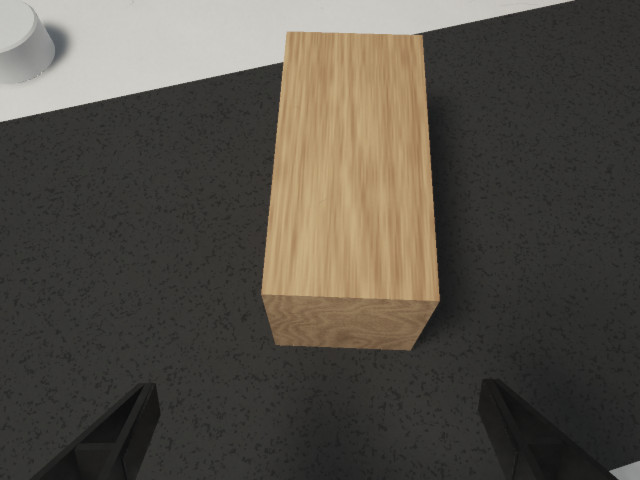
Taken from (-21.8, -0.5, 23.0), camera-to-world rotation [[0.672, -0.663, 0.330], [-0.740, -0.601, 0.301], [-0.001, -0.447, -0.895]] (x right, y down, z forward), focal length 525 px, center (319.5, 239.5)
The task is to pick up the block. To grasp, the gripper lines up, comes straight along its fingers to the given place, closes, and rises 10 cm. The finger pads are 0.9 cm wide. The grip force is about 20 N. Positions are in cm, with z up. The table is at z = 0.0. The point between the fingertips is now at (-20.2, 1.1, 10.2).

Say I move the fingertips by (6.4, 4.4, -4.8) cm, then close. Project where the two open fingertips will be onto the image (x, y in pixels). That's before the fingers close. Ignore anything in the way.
(247, 213) and (445, 211)

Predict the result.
It's held firmly, and lifts cleanly.

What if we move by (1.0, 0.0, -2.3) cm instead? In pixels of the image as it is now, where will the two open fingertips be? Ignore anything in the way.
(208, 386) and (477, 382)

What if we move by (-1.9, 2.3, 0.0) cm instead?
(32, 394) and (352, 390)

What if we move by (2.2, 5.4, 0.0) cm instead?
(94, 203) and (365, 200)
